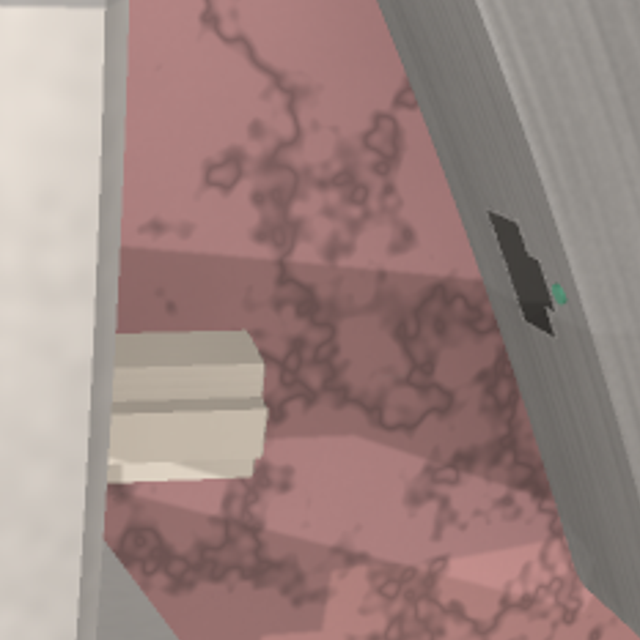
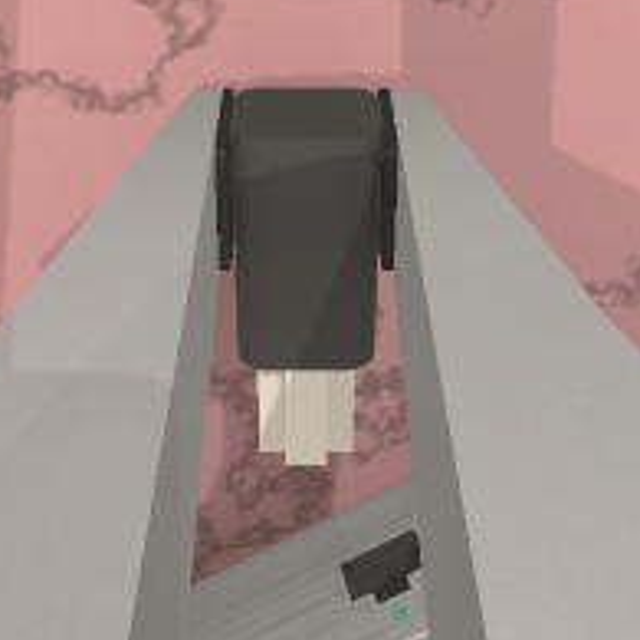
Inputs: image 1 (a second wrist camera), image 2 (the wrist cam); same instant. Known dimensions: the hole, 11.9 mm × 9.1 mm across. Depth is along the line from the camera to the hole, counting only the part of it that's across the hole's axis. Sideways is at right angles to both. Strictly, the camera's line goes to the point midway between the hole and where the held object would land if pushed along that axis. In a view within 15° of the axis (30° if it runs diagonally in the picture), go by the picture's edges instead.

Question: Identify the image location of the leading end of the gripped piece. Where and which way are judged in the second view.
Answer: (306, 435)
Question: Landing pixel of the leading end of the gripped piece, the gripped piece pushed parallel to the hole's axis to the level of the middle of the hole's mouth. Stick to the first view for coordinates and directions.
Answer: (523, 270)
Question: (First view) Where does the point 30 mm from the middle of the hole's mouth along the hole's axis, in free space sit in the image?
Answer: (240, 410)
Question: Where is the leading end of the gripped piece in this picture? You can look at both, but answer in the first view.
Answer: (251, 403)
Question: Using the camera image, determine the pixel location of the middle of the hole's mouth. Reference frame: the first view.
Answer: (521, 273)
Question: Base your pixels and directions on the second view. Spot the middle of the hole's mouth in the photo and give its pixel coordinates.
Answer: (383, 564)
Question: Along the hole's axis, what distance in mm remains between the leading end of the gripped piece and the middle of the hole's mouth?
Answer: 29 mm
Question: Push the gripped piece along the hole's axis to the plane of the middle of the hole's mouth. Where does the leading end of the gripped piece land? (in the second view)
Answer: (388, 568)
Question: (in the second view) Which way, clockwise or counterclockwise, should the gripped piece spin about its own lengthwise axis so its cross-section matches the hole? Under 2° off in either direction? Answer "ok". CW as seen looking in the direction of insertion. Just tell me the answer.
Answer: counterclockwise
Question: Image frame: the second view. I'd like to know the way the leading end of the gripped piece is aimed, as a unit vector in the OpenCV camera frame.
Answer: [0.00, 0.88, 0.47]
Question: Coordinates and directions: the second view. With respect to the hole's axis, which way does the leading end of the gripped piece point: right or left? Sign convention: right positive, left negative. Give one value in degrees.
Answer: -24
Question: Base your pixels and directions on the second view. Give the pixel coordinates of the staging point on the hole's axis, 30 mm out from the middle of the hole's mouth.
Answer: (298, 427)
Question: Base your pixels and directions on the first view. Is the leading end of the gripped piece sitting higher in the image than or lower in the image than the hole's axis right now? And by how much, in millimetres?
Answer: 0 mm
